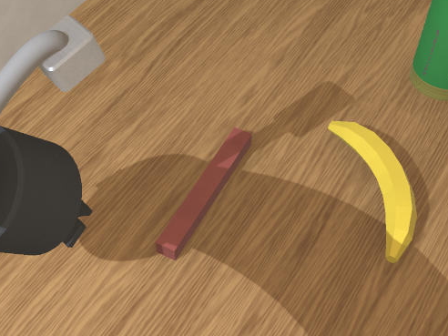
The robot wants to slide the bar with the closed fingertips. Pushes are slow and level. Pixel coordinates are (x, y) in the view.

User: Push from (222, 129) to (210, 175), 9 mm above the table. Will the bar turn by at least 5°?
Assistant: Yes
